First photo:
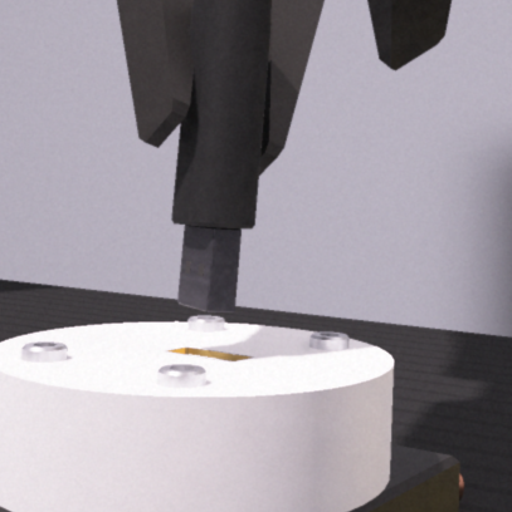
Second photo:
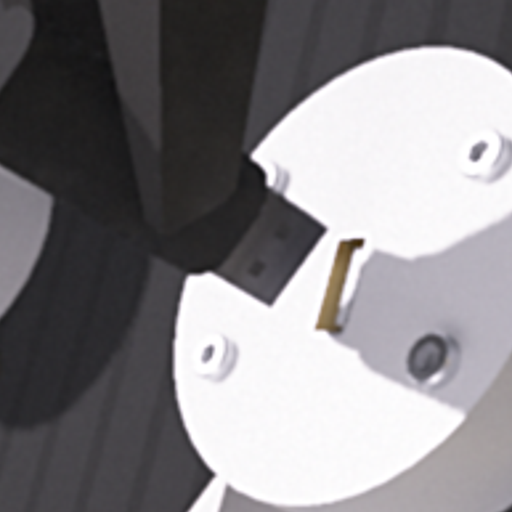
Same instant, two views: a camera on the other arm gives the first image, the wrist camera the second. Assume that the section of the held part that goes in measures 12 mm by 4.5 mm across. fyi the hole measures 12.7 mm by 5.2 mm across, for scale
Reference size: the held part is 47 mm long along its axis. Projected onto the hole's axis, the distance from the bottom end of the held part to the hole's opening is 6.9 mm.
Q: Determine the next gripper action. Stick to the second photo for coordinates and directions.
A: Swing the held part's back end 3° farther from the camera, pivoting on its leading end. Turn it 30° counterclockwise, as seen from its back end. Move the held part 0.6 mm up in the image and 1.4 mm closer to the camera. Then guide it straight in.
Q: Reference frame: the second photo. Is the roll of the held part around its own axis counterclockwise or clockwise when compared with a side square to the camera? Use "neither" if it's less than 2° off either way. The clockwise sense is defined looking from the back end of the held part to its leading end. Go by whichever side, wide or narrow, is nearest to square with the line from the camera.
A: clockwise
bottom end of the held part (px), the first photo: (205, 308)
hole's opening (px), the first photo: (209, 354)
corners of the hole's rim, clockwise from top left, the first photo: (164, 351), (186, 347), (254, 357), (233, 362)
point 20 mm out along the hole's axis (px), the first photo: (217, 218)
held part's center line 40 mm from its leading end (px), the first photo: (228, 43)
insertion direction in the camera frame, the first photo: [-0.04, 0.99, -0.13]
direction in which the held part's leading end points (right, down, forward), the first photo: [-0.06, 0.98, -0.17]
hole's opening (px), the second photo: (340, 284)
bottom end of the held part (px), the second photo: (292, 262)
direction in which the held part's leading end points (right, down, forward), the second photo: [0.71, 0.43, 0.56]
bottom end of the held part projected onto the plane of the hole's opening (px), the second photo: (331, 284)
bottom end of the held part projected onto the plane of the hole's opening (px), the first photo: (202, 355)
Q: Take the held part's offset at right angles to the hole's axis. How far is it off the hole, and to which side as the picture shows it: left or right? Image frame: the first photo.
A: 1.0 mm to the left
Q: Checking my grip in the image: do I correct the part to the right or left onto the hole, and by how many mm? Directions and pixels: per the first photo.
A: Right, 1.0 mm
